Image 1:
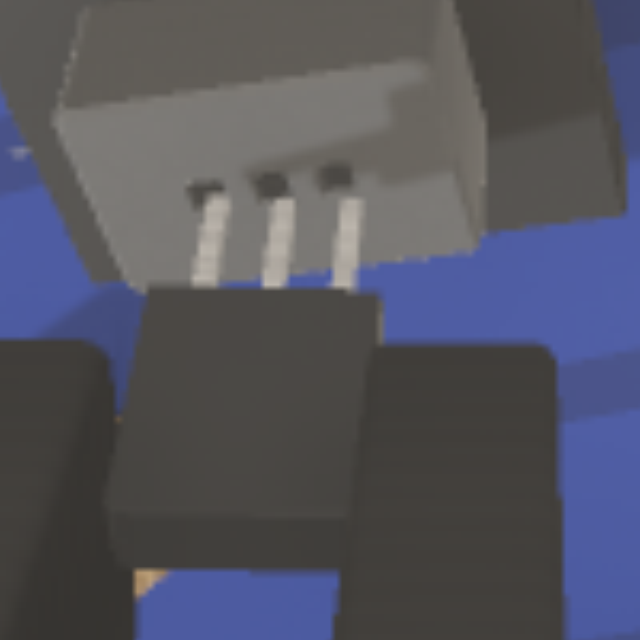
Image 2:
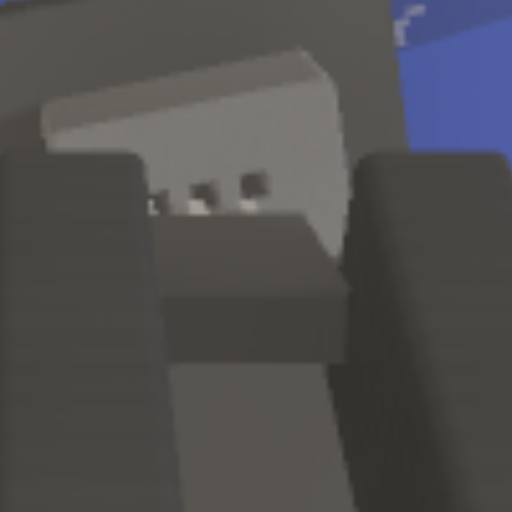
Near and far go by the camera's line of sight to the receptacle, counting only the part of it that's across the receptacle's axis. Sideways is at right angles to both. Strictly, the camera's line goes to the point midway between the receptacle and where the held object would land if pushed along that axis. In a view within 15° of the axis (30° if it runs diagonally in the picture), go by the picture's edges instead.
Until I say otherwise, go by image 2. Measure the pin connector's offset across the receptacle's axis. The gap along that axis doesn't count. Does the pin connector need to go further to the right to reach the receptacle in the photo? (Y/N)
Y
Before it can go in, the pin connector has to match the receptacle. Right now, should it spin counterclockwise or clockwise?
counterclockwise
